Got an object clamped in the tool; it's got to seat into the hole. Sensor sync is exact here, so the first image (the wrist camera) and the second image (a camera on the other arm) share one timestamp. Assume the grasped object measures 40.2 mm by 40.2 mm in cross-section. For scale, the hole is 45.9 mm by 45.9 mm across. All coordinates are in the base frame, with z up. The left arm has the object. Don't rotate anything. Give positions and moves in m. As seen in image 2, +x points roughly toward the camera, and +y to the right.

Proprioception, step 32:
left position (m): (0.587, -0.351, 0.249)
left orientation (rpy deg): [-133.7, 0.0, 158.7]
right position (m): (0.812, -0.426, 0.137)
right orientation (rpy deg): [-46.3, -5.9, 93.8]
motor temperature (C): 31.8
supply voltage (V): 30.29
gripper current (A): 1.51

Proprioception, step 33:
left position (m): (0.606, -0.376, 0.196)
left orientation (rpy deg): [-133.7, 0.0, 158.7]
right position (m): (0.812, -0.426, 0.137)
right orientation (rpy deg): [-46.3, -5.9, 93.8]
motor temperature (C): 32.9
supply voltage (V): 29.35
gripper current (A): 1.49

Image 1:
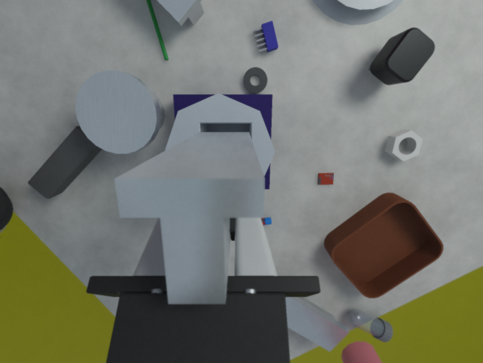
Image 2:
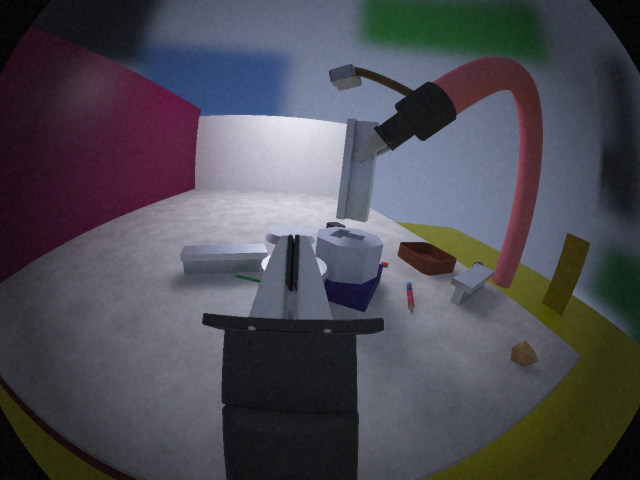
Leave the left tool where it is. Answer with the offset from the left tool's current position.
(0.000, 0.000, 0.000)
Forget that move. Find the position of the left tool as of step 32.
(0.587, -0.351, 0.249)
